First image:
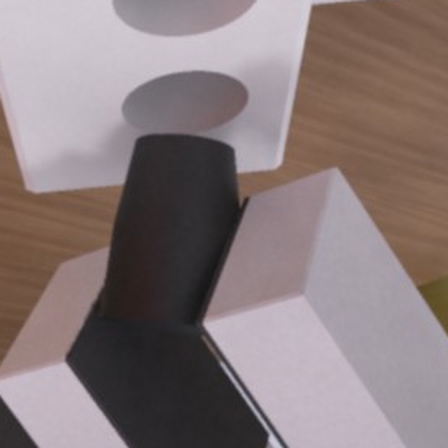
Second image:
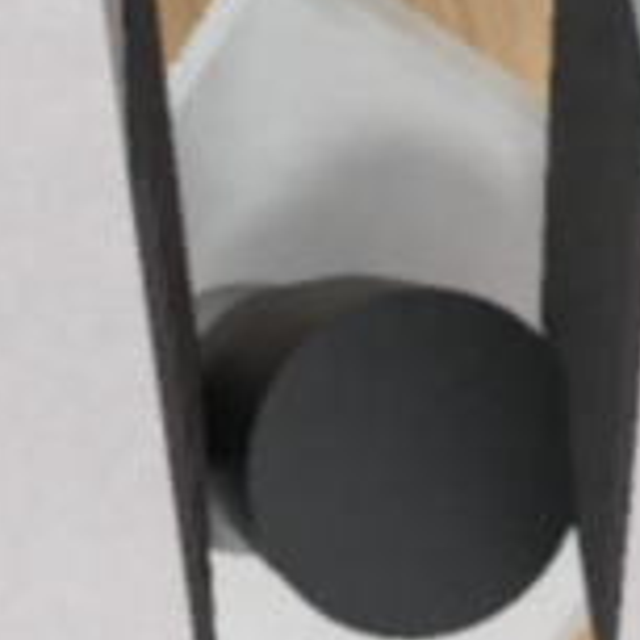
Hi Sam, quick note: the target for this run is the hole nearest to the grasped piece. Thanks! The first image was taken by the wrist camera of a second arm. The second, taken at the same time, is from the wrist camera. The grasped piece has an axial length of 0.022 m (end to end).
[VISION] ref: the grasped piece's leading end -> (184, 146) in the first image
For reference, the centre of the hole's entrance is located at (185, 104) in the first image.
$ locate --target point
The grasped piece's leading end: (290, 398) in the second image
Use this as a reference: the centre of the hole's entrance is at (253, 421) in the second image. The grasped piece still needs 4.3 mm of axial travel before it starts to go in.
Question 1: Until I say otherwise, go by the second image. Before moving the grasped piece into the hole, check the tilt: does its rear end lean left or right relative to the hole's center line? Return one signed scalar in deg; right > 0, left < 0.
18
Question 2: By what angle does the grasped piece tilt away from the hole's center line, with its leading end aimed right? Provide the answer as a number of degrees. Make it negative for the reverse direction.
-18
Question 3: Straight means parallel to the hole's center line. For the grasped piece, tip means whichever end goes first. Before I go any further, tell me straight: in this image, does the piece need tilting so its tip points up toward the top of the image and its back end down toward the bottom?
Yes
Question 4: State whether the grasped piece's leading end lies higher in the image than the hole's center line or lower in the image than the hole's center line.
Higher
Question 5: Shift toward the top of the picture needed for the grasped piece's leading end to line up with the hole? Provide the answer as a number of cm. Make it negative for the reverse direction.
-0.24
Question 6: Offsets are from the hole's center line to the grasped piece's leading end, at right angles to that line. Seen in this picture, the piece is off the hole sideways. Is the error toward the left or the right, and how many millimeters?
Toward the right, 2.3 mm
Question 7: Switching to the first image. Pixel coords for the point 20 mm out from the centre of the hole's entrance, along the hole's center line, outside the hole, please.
(207, 252)
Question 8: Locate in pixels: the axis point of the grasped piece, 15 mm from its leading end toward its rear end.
(175, 264)
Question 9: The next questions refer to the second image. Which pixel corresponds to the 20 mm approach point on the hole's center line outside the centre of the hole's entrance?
(240, 518)
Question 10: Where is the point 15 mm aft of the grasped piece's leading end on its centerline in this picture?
(373, 441)
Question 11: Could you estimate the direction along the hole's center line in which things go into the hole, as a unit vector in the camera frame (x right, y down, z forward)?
[0.01, -0.27, 0.96]
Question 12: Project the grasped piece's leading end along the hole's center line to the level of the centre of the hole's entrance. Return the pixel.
(292, 381)
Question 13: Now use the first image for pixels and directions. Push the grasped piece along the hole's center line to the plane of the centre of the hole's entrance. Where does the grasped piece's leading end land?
(180, 117)
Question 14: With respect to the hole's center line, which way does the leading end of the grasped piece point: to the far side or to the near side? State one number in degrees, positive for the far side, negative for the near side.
-13
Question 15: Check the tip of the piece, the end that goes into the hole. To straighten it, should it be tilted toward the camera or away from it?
Away from it
